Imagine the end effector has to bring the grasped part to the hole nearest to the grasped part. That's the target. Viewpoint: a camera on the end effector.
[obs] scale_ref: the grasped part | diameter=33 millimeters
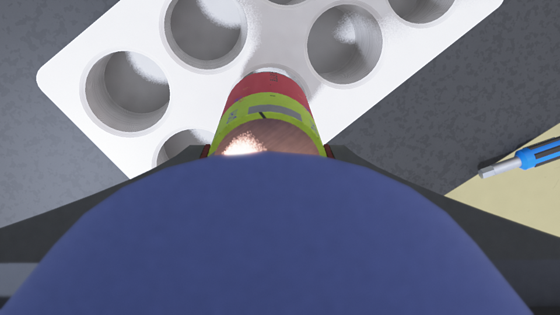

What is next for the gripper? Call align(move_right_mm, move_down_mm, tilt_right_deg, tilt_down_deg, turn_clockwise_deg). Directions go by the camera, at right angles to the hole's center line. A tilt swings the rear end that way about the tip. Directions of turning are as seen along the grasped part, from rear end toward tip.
align(4.1, 2.0, 8, -3, 0)

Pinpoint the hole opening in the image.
[270, 107]

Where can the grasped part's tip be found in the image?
[267, 113]

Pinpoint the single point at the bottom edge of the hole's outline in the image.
[270, 144]

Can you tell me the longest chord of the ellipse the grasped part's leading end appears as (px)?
84 px

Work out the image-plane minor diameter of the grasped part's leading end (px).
81 px

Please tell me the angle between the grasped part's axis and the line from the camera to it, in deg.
15°

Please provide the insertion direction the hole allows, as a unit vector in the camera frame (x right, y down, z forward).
[-0.16, -0.30, 0.94]

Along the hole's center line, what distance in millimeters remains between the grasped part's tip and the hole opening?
Can't tell exactly from nearly end-on: about 15 to 36 mm. A look from the side would help.

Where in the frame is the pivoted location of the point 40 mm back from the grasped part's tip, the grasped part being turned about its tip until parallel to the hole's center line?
[284, 139]

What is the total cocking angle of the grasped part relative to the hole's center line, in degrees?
8°
